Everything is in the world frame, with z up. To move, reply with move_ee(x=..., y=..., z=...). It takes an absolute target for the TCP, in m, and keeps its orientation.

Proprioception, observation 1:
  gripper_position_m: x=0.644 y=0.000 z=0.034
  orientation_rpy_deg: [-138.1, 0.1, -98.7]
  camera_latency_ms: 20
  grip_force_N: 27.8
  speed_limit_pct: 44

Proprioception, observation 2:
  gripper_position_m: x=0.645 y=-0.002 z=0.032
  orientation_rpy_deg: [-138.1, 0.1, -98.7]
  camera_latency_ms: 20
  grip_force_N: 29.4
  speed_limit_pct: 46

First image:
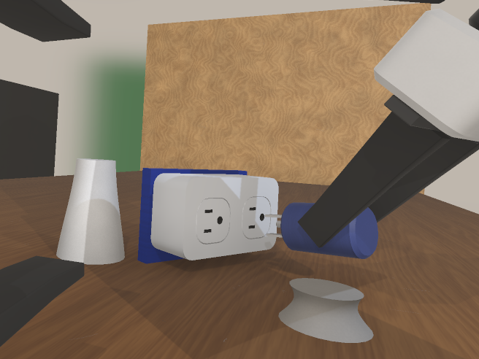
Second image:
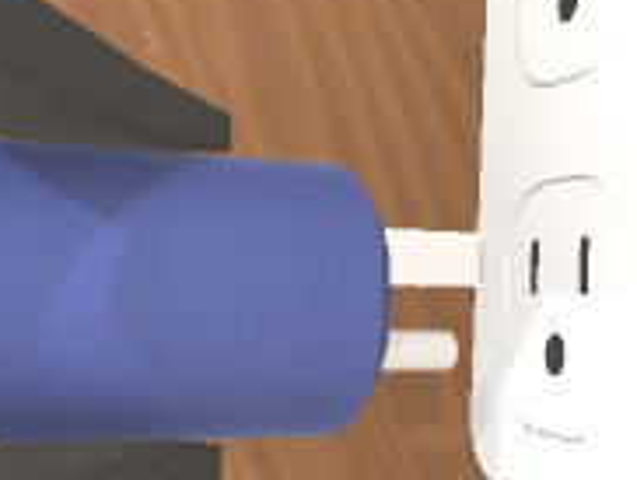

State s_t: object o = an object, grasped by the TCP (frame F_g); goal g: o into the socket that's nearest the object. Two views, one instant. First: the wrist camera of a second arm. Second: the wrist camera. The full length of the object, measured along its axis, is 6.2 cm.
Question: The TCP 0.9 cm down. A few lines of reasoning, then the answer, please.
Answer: Now at x=0.645 y=-0.002 z=0.032
Move by x=0.000 y=0.000 z=-0.009
x: 0.645 + 0.000 = 0.645
y: -0.002 + 0.000 = -0.002
z: 0.032 - 0.009 = 0.023
Answer: move_ee(x=0.645, y=-0.002, z=0.023)
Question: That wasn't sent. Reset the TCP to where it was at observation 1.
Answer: move_ee(x=0.644, y=0.000, z=0.034)
